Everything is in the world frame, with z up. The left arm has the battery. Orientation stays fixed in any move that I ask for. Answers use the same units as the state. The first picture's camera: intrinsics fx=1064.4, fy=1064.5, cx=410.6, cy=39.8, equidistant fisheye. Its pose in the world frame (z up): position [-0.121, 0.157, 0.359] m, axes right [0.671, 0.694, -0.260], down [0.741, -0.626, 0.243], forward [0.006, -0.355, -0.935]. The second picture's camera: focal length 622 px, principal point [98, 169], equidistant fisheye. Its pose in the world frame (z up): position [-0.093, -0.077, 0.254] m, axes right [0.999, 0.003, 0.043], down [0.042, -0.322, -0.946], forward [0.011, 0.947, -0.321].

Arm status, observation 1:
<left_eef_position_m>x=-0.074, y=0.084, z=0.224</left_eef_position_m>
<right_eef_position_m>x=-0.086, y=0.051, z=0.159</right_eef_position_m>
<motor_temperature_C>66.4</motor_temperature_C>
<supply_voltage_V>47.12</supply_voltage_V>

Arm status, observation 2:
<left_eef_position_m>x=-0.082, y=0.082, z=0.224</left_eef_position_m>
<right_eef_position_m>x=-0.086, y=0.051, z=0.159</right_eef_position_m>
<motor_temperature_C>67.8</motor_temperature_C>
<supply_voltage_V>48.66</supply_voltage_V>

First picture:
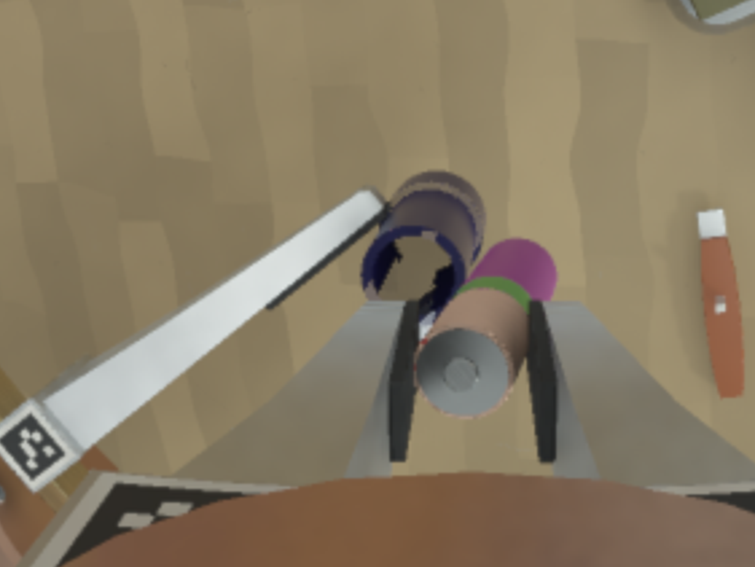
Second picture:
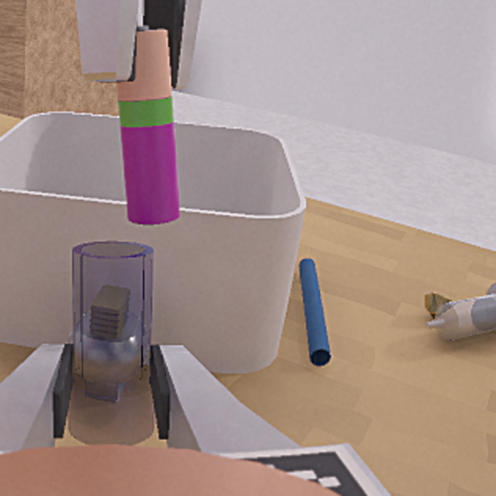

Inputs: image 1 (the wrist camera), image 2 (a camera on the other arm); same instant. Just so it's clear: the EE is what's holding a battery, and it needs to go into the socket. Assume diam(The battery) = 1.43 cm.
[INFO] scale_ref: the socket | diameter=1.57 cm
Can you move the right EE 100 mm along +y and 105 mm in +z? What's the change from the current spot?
x=0.000, y=0.100, z=0.105
